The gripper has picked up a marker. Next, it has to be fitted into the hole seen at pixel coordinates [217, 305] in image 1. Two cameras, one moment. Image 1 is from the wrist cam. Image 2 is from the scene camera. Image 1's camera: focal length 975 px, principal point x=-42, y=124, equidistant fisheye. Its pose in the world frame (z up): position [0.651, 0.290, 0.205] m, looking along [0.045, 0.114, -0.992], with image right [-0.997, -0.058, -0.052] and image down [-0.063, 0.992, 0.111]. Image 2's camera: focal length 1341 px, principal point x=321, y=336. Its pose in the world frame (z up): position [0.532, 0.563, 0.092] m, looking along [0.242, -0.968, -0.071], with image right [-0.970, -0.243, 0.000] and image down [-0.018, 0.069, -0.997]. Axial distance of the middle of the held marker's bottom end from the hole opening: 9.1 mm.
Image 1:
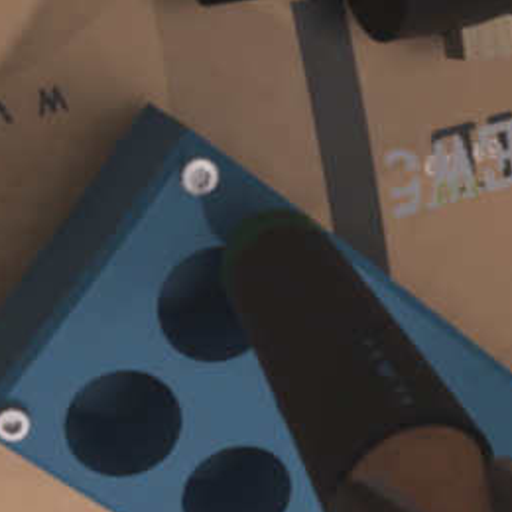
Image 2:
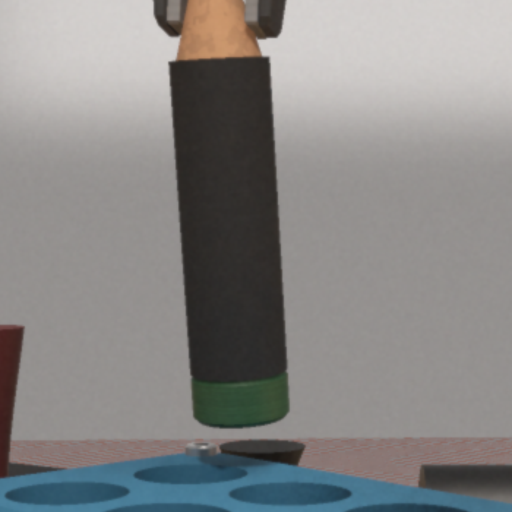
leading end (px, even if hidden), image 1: x=274, y=260
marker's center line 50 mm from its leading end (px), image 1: x=369, y=416
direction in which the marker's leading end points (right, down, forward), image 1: [0.08, -0.22, 0.97]
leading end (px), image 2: x=241, y=417
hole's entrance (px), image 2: x=190, y=473
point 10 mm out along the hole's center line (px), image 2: x=190, y=419
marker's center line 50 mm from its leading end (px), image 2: x=224, y=148
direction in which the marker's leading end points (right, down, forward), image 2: [0.05, 0.98, 0.18]
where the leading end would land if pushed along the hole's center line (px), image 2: x=242, y=465
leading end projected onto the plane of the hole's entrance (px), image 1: x=260, y=247
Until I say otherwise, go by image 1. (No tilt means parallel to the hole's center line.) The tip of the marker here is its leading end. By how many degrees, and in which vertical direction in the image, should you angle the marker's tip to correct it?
7° down
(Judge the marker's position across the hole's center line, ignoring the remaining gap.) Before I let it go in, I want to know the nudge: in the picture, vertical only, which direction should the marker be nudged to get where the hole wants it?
Down
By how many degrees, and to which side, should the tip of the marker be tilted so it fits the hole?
2° to the left
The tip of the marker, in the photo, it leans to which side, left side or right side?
right
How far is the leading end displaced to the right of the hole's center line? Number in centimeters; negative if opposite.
+0.7
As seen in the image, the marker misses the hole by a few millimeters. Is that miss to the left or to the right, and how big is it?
To the right, 7 mm
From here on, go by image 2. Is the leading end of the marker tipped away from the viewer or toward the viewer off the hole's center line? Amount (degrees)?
away, 6°
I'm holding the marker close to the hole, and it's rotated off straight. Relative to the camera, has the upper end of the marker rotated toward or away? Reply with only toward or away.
toward
